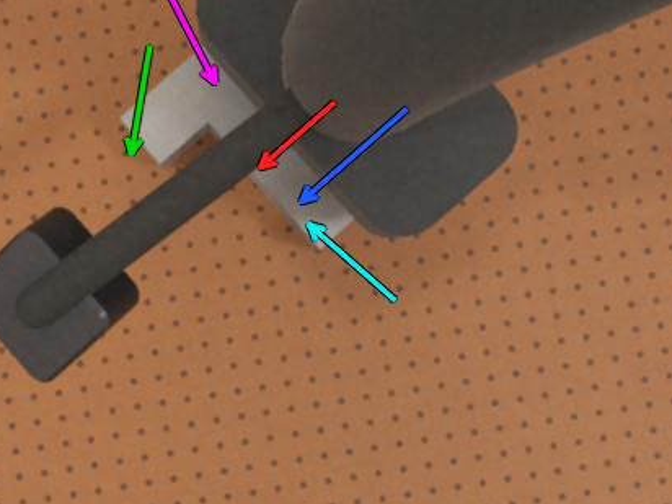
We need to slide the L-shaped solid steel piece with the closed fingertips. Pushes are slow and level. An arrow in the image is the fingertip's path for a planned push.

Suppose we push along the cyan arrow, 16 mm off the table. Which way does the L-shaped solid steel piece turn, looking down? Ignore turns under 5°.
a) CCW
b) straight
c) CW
b
